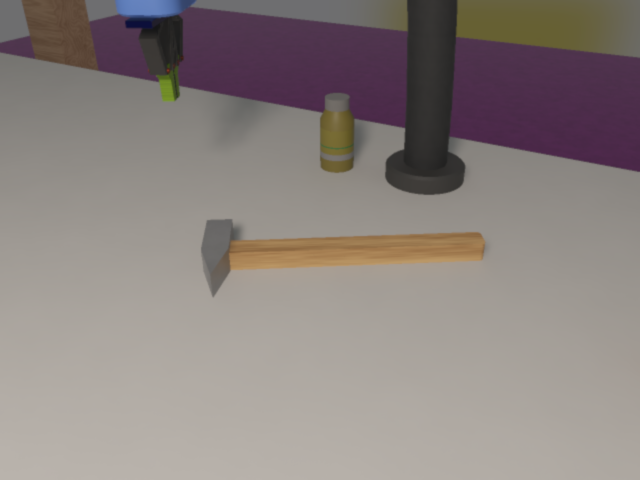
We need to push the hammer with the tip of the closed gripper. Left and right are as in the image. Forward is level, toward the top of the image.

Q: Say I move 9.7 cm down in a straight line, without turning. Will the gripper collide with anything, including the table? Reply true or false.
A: false
